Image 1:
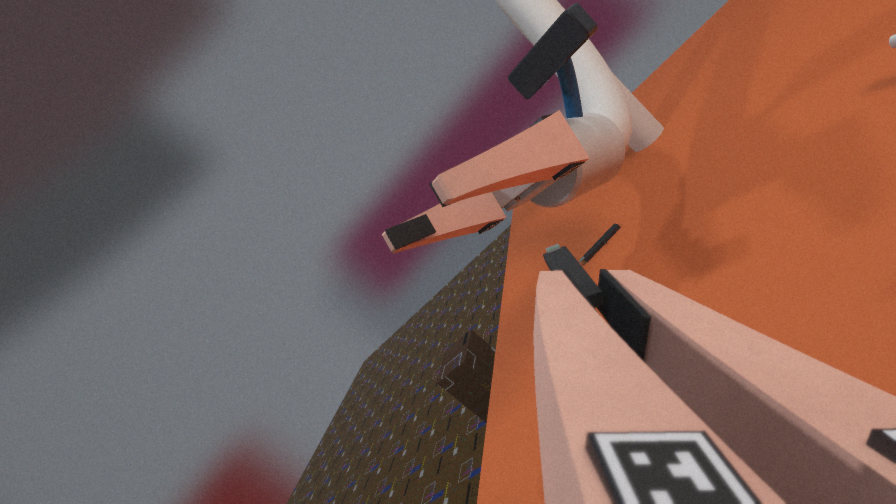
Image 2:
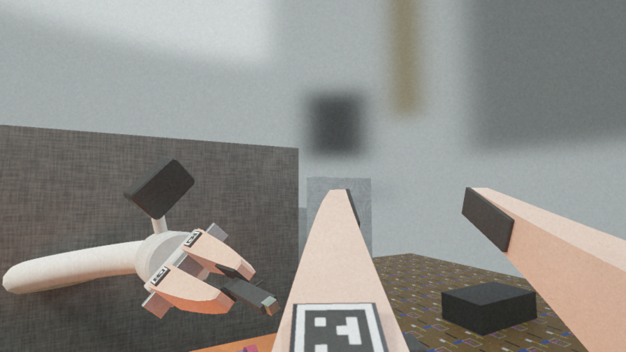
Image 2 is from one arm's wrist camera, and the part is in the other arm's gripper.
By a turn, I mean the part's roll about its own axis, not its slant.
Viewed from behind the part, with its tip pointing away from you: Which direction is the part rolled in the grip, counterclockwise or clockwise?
Counterclockwise
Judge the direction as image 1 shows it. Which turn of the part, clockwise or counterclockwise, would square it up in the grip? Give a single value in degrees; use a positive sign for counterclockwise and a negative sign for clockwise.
-22
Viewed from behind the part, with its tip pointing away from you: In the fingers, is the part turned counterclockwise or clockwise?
Counterclockwise
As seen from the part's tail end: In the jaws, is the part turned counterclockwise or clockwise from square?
Counterclockwise
